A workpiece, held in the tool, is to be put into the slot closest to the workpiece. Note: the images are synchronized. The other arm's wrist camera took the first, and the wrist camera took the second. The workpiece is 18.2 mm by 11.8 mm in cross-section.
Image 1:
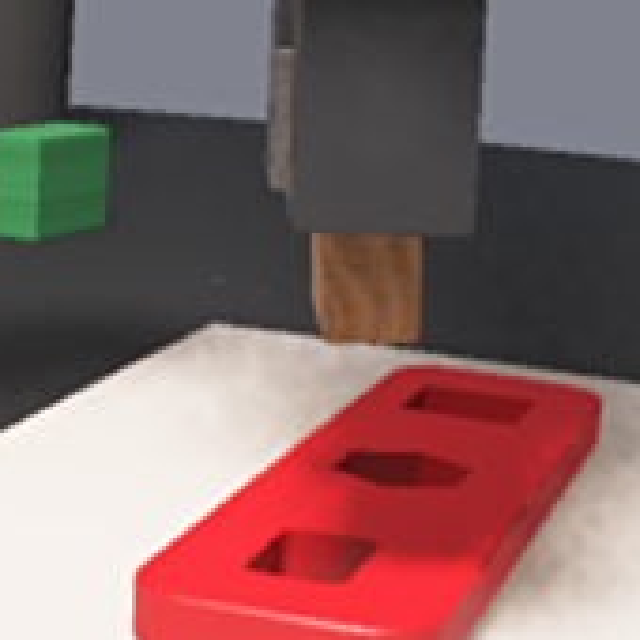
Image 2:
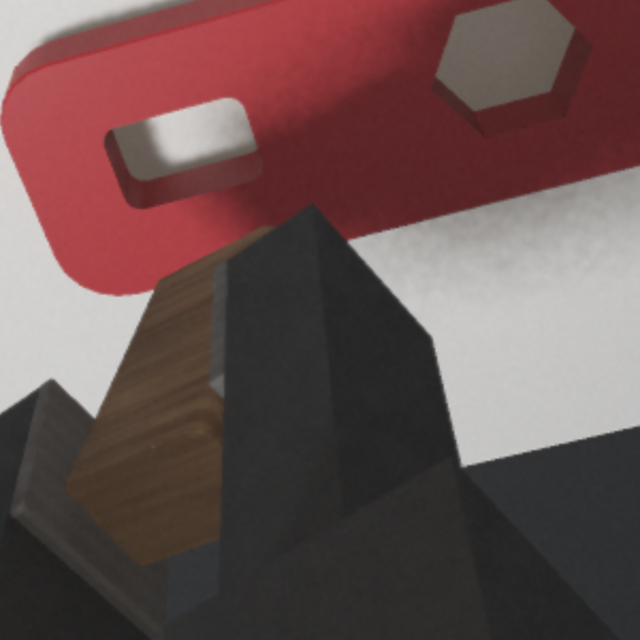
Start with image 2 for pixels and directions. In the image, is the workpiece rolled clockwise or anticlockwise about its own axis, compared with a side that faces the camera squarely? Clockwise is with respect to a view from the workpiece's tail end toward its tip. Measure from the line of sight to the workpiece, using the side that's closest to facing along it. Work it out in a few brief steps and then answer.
Across its tip, its midline runs from [210, 252] to [274, 327]
Square to the camera, that would run from [193, 271] to [292, 309]
So it's rolled about 36° clockwise
So: Clockwise
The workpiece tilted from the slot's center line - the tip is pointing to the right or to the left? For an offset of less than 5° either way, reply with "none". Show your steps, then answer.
Tip at [243, 290]
20 mm back along its center line: [194, 424]
If it were straight, that would be at [247, 417]
The difference has a component of 52.7 px to the left
At about 10.33 px/mm, that's 52.7 / 10.33 = 5.1 mm
Its tail end leans asin(5.1 / 20) = 15° that way, so its tip points to the right
So: Right
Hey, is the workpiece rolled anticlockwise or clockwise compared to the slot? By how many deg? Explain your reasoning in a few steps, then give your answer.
Across its tip, its midline runs from [210, 252] to [274, 327]
Matched to the slot, that would run from [227, 248] to [257, 331]
So it's rolled about 22° anticlockwise
So: Anticlockwise, 22°
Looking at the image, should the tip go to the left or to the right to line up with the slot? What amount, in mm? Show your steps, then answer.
Tip at [243, 290], slot at [183, 155]
Gap along the axis ≈ 30.1 mm
Pushed straight in, it lands at [238, 154]
Its miss has a component of 54.6 px to the right
Scale that way ≈ 7.4 px/mm
Offset = 54.6 / 7.4 = 7.4 mm
So: Left, 7.4 mm
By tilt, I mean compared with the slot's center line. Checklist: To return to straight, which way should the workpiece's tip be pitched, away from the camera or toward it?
The tip should be pitched 5° away from the camera.
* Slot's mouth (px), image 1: [313, 555]
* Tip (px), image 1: [364, 311]
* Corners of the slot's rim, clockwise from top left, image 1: [237, 569], [286, 526], [385, 542], [343, 588]
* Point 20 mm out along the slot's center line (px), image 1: [326, 399]
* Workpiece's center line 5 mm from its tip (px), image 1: [365, 274]
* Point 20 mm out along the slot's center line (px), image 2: [179, 239]
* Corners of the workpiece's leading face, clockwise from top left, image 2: [151, 283], [273, 220], [338, 298], [214, 354]
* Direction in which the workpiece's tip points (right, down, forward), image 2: [0.24, -0.46, 0.86]
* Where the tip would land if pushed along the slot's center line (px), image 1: [344, 542]
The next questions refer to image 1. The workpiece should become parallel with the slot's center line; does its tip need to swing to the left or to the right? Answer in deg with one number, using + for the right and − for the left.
-4
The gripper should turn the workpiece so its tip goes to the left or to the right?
So the tip goes to the left.
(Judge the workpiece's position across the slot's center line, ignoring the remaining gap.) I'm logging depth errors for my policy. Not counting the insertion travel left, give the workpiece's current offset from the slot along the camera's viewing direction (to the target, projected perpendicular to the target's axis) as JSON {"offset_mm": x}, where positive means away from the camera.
{"offset_mm": 6.3}
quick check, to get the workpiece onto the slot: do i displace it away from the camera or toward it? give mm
toward the camera, 6.3 mm
